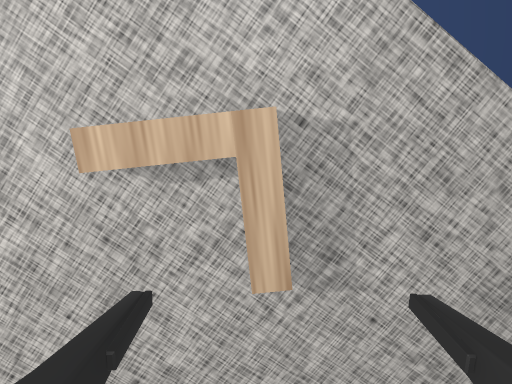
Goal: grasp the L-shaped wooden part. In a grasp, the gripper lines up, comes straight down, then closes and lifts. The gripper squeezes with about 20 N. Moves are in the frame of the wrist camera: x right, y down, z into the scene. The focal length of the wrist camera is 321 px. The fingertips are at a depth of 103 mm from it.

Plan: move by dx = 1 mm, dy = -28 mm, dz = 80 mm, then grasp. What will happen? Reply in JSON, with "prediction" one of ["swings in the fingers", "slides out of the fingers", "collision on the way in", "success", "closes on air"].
{"prediction": "success"}

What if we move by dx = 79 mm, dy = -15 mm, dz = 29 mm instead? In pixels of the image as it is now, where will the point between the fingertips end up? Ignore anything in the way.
(468, 237)

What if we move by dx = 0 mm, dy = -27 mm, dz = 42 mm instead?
(273, 208)

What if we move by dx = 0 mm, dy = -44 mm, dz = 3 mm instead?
(280, 161)

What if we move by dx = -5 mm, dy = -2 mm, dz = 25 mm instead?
(263, 271)

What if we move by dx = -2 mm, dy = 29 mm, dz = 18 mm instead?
(271, 360)

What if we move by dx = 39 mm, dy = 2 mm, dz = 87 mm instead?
(335, 253)

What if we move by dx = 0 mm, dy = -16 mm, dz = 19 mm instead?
(277, 240)

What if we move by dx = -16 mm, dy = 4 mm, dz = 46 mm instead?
(239, 274)
